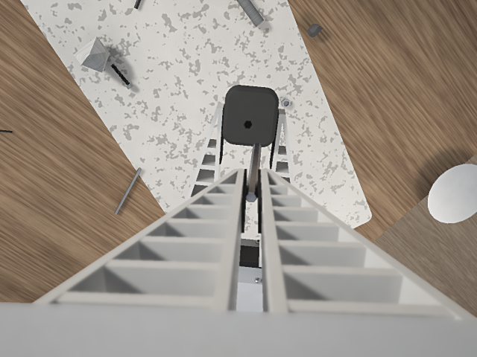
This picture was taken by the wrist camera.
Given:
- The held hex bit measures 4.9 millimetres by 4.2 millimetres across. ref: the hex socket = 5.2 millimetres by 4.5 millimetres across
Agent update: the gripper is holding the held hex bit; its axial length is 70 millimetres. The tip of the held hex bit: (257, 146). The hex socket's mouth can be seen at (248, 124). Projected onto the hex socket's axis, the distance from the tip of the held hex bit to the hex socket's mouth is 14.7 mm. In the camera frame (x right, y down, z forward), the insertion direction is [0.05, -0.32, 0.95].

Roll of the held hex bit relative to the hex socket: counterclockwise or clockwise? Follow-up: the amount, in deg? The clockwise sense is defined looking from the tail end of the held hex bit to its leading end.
Hard to tell from this view: probably between 21 degrees clockwise and 9 degrees counterclockwise. A closer look or another angle would help.
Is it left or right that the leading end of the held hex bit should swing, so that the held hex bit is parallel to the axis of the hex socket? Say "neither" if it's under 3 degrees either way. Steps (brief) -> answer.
Leading end at (257, 146)
50 mm back along its center line: (253, 179)
If it were straight, that would be at (257, 173)
The difference has a component of 4.3 px left
At about 2.28 px/mm, that's 4.3 / 2.28 = 1.9 mm
Its tail end leans asin(1.9 / 50) = 2° that way, so its leading end points right
Final answer: neither
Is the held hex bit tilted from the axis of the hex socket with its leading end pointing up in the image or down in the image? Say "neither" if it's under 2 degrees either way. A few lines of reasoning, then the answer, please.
Leading end at (257, 146)
50 mm back along its center line: (253, 179)
If it were straight, that would be at (257, 173)
The difference has a component of 6.3 px down in the image
At about 2.17 px/mm, that's 6.3 / 2.17 = 2.9 mm
Its tail end leans asin(2.9 / 50) = 3° that way, so its leading end points up in the image
Final answer: up
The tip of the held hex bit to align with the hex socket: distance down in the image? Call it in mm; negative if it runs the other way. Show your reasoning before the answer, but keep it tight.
Leading end at (257, 146), hex socket at (248, 124)
Gap along the axis ≈ 14.7 mm
Pushed straight in, it lands at (257, 140)
Its miss has a component of 15.9 px down in the image
Scale that way ≈ 1.65 px/mm
Offset = 15.9 / 1.65 = 9.6 mm
Final answer: -9.6
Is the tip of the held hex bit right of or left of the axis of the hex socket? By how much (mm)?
right, 5.4 mm
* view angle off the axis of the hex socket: 10 degrees
